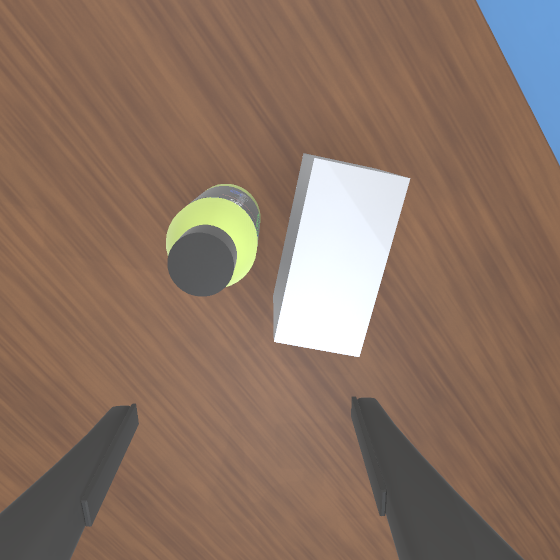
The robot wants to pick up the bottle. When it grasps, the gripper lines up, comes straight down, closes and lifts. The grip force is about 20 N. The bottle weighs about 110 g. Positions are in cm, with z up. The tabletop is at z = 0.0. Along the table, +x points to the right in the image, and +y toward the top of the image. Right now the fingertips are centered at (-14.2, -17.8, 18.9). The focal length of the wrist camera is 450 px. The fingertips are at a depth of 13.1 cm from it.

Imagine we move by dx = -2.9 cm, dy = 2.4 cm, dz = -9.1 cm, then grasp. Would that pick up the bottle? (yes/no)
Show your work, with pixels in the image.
Open fingertips: (125, 255) and (258, 251)
Their height above the table: 9.8 cm
Way in: clear.
The fingers overlap it by 2.2 cm from their tips.
Width at the pads: 3.1 cm
Once gripped, the pads press on it about 15° from head-on.
Weight: about 110 g
Center of mass: (218, 233), 0.0 cm horizontally from the middle of where it's gripped
The pads can hold that.
Answer: yes
